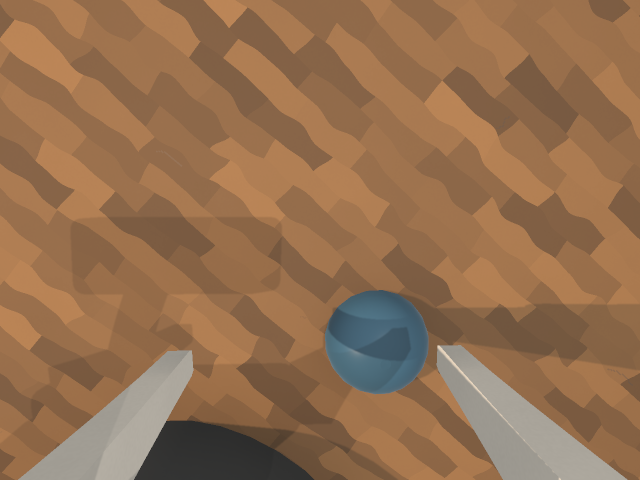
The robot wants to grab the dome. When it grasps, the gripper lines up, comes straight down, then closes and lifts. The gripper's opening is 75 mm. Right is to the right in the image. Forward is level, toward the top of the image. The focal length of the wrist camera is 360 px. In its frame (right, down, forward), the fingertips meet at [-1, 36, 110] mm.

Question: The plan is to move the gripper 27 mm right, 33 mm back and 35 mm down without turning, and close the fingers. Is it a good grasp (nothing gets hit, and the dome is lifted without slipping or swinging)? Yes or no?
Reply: No

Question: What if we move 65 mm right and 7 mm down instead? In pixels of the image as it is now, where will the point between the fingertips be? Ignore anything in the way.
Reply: [511, 346]

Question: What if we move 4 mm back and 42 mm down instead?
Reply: [314, 317]
